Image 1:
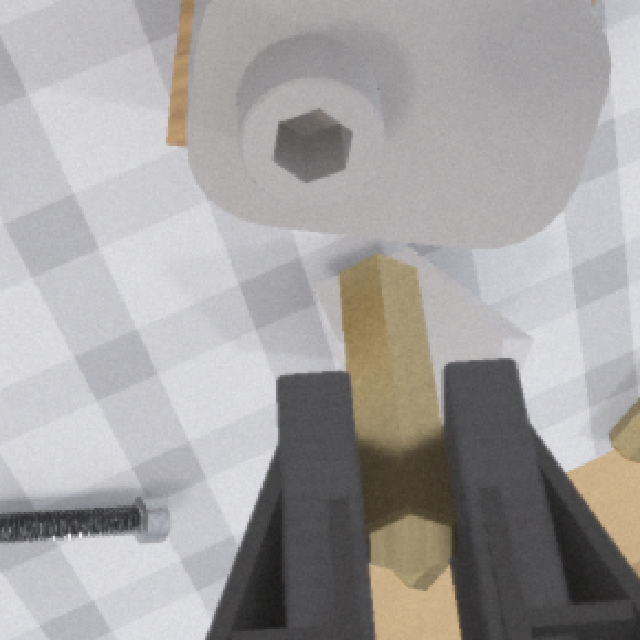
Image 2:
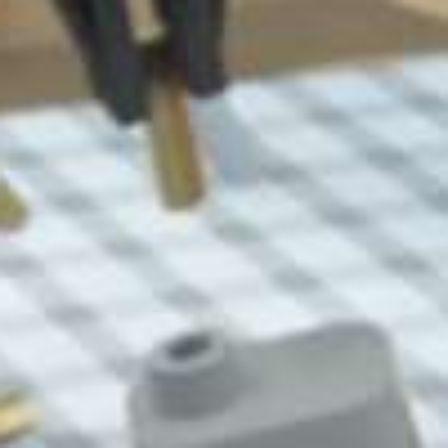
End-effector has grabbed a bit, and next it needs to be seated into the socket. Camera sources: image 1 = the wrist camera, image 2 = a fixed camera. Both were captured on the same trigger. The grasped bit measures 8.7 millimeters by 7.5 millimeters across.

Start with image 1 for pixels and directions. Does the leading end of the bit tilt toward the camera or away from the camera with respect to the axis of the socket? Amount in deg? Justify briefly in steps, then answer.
If it were straight, the bit would be seen about 36° from end-on
It's seen about 39° from end-on
Its tail end leans 39 - 36 = 3° away from the camera, so its leading end points toward the camera
Answer: Toward, 3°

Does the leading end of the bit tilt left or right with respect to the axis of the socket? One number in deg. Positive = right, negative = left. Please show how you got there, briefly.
Leading end at [377, 284]
30 mm back along its center line: [407, 516]
If it were straight, that would be at [408, 502]
The difference has a component of 2.5 px left
At about 12.3 px/mm, that's 2.5 / 12.3 = 0.2 mm
Its tail end leans asin(0.2 / 30) = 0° that way
Answer: 0

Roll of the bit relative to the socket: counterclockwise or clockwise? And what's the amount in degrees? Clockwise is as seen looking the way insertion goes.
Counterclockwise, 13°

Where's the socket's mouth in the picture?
[312, 146]

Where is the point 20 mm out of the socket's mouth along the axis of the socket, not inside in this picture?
[322, 249]

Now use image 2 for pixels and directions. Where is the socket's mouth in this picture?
[188, 348]

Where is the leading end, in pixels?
[183, 203]

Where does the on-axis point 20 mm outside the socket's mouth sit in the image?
[165, 249]

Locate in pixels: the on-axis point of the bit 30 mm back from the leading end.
[150, 49]

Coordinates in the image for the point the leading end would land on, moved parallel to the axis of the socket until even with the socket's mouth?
[214, 338]

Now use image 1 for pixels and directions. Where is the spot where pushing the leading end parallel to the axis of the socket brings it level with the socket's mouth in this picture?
[357, 141]
